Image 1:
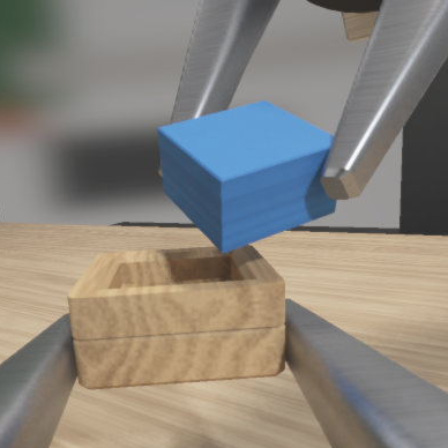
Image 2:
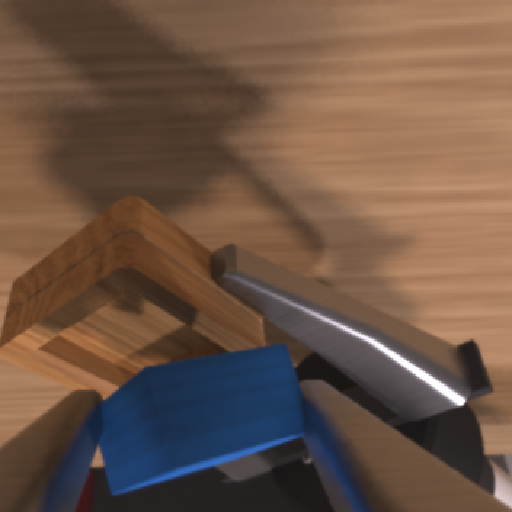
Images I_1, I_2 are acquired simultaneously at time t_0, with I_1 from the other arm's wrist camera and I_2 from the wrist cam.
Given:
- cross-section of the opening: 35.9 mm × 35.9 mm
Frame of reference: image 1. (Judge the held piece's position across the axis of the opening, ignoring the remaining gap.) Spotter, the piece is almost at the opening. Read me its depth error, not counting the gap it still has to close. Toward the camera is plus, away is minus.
-4 mm
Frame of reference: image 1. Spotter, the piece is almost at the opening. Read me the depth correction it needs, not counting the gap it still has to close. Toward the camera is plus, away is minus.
+4 mm
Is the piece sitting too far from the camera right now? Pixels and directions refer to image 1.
Yes
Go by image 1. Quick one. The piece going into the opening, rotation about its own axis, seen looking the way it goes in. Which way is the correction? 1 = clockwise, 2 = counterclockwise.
1
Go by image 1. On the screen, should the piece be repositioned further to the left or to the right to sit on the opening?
It should be repositioned further to the left.
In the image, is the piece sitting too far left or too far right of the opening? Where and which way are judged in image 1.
Right
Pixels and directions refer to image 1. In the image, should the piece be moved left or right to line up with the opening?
Left
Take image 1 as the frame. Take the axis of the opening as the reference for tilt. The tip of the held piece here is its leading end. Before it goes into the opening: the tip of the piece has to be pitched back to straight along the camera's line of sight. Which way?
Toward the lens
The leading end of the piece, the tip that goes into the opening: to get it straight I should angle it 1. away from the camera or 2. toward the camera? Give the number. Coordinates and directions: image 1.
2
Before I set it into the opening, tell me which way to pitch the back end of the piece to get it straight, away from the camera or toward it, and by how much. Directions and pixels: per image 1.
Away from the camera by 25.8°
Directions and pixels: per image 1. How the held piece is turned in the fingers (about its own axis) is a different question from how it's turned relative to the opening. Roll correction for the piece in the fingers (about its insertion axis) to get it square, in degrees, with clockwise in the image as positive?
-28.3°
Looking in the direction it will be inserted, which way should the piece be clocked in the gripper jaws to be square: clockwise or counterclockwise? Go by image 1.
Counterclockwise
